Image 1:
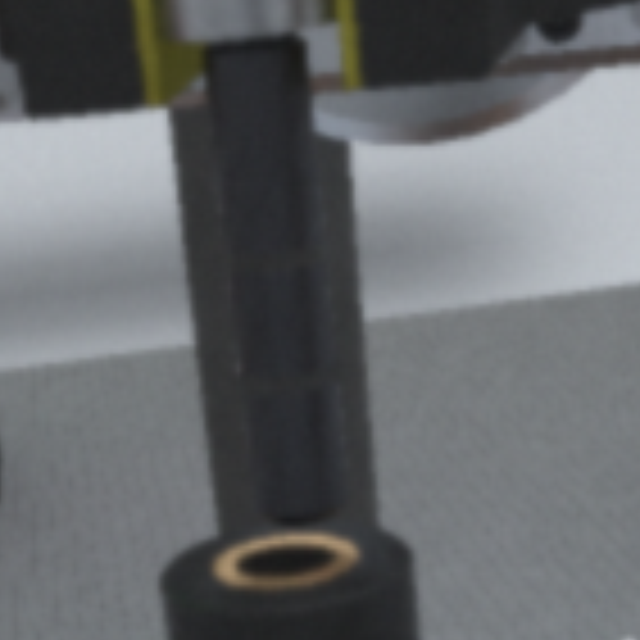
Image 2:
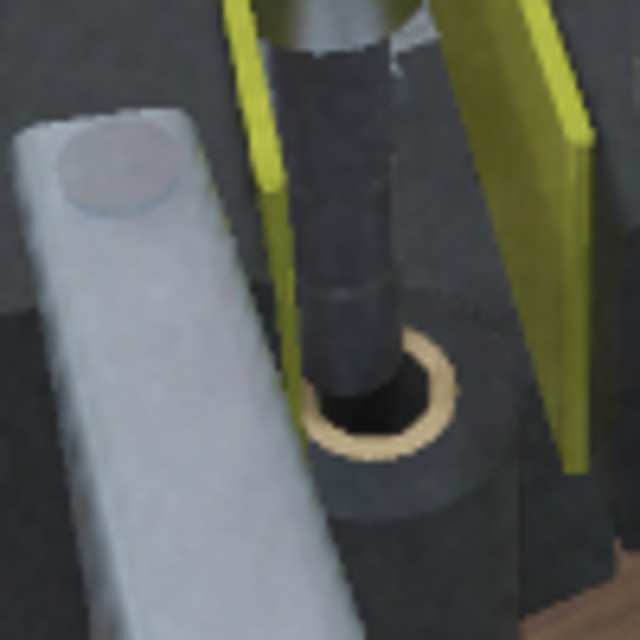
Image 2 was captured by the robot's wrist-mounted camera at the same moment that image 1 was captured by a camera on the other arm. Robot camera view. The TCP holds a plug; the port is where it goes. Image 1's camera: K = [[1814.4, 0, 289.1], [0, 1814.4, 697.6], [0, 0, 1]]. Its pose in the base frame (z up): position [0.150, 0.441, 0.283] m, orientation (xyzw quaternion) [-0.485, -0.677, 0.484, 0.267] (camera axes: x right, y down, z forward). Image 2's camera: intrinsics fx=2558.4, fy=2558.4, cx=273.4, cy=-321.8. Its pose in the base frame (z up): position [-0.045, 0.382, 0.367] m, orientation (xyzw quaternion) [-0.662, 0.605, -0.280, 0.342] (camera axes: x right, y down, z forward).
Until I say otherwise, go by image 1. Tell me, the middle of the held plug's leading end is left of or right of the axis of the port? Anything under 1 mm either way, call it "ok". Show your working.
Tip at (302, 515), port at (285, 561)
Gap along the axis ≈ 3.1 mm
Pushed straight in, it lands at (307, 559)
Its miss has a component of 21.5 px right
Scale that way ≈ 15.12 px/mm
Offset = 21.5 / 15.12 = 1.4 mm
Final answer: right
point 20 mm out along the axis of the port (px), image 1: (252, 256)
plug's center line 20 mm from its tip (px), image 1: (270, 203)
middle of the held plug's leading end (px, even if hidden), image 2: (347, 361)
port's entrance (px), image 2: (373, 390)
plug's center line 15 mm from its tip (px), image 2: (337, 181)
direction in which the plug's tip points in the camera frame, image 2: [0.06, 0.80, 0.60]
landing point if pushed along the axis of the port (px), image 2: (349, 395)
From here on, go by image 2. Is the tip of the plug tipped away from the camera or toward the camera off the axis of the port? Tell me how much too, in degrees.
0°
